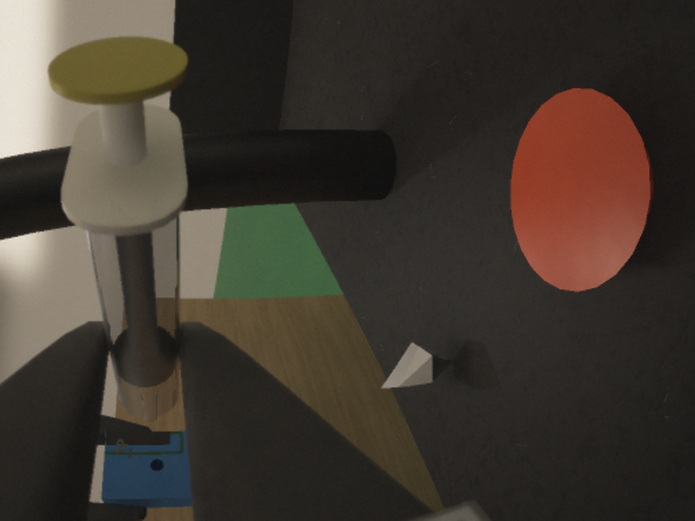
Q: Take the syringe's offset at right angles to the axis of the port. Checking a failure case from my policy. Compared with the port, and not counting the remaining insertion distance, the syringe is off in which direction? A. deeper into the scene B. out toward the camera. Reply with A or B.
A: B

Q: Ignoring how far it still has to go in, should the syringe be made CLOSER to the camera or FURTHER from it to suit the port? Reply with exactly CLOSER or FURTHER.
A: FURTHER
